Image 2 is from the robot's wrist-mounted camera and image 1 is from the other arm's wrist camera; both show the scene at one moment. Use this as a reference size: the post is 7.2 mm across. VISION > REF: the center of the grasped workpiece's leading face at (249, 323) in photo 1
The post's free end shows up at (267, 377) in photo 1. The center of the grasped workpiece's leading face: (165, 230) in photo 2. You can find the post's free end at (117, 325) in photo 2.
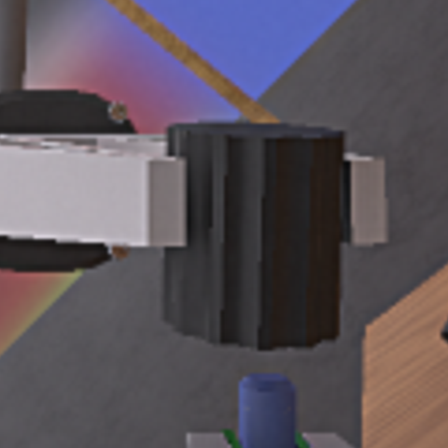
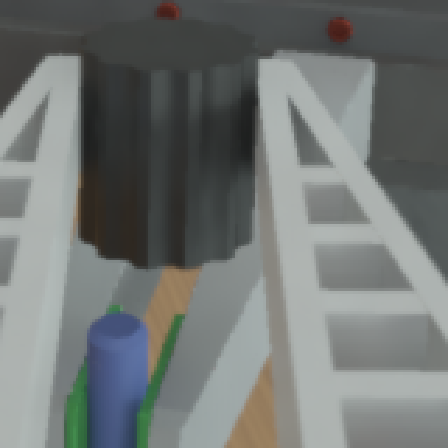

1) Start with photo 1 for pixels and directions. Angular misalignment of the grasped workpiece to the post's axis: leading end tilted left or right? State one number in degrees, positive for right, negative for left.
-3

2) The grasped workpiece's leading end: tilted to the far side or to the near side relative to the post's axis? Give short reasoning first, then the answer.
If it were straight, the grasped workpiece would be seen about 81° from end-on
It's seen about 74° from end-on
Its back end leans 81 - 74 = 7° to the near side, so its leading end points to the far side
=> far side

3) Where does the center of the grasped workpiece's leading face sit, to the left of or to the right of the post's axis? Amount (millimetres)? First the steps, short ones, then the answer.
Leading end at (249, 323), post at (267, 377)
Gap along the axis ≈ 8.2 mm
Pushed straight on, it lands at (251, 392)
Its miss has a component of 16.6 px left
Scale that way ≈ 8.26 px/mm
Offset = 16.6 / 8.26 = 2.0 mm
=> 2.0 mm left

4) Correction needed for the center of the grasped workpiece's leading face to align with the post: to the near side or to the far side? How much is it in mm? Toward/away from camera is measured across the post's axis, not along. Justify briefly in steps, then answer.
Photo 1: leading end at (249, 323), post at (267, 377)
Photo 2: leading end at (165, 230), post at (117, 325)
Let g be the gap along the axis, d the offset away from photo 1's camera, and s the offset to the right in photo 1
s ≈ -2.0 mm
In photo 1 it looks 6.1 mm out along the axis: 0.98 g + 0.21 d = 6.1
In photo 2 it looks 10.9 mm out along the axis: 0.81 g - 0.53 d + 0.25 s = 10.9
Solving: g = 8.2 mm, d = -9.0 mm
=> 9.0 mm to the far side

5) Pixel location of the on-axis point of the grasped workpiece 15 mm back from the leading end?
(253, 199)

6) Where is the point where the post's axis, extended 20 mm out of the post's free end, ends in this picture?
(264, 220)

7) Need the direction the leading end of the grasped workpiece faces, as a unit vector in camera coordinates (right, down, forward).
[-0.02, 1.00, 0.03]

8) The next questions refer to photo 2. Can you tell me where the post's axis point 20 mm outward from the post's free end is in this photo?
(119, 174)

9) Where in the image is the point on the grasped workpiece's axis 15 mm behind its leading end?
(168, 112)

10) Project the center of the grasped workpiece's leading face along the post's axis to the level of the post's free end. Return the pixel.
(164, 288)
